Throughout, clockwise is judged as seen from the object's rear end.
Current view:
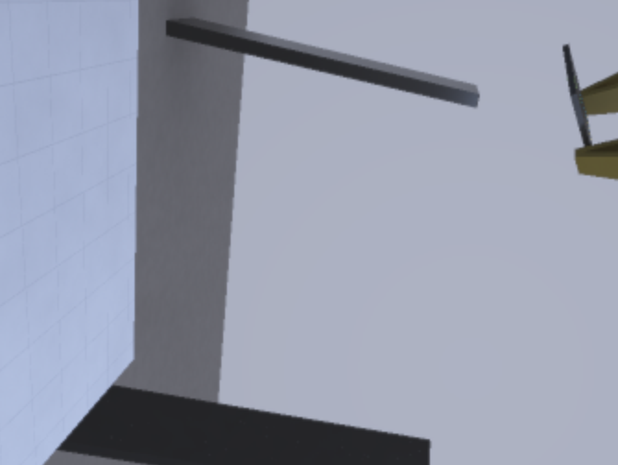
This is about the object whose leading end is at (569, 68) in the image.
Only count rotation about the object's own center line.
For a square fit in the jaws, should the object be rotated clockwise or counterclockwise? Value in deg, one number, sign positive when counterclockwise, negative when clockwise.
9
